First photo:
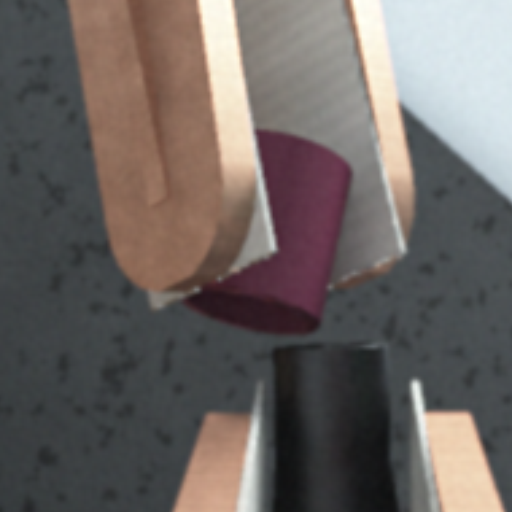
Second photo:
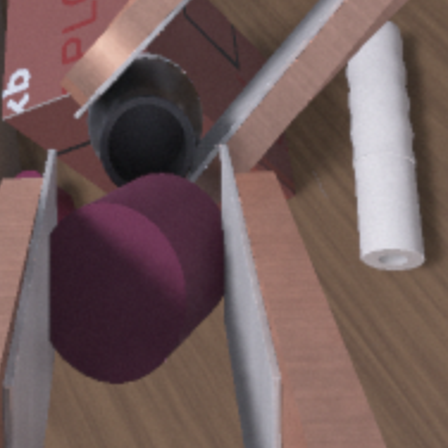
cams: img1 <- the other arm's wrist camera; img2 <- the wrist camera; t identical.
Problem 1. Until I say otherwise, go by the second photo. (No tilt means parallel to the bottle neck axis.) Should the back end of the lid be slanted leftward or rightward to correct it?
It should be slanted rightward.
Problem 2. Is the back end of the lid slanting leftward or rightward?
It slants leftward.
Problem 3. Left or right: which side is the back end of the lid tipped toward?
Left
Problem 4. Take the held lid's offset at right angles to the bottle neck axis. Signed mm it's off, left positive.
-2 mm
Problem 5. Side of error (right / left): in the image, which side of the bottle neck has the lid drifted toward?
Right
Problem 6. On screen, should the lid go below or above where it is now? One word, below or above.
above
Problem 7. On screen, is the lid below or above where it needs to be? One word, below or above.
below
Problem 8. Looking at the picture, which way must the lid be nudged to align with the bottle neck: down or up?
Up
